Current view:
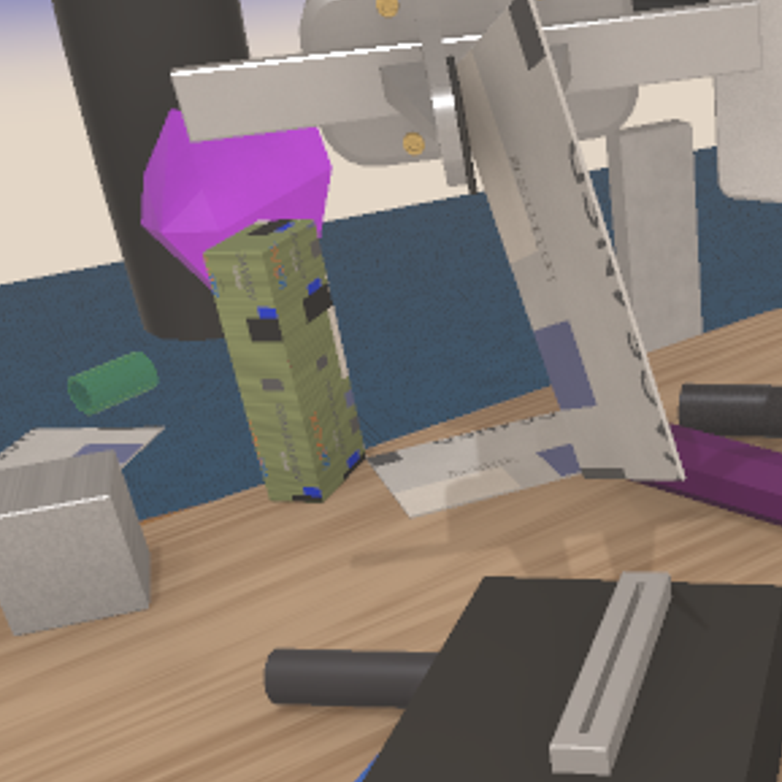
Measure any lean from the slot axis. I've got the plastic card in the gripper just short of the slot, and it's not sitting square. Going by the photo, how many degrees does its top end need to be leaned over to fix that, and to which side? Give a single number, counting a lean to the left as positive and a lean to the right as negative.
-13°
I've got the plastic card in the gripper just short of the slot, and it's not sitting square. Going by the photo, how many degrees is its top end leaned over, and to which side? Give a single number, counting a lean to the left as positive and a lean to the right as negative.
13°
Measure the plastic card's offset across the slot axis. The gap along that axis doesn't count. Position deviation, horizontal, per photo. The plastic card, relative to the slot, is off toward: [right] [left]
Right
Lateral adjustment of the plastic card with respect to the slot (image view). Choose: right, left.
Left
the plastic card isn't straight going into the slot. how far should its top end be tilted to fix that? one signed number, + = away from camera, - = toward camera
-17°
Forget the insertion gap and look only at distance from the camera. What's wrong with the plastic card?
Too far from the camera.
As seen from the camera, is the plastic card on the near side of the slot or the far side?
far
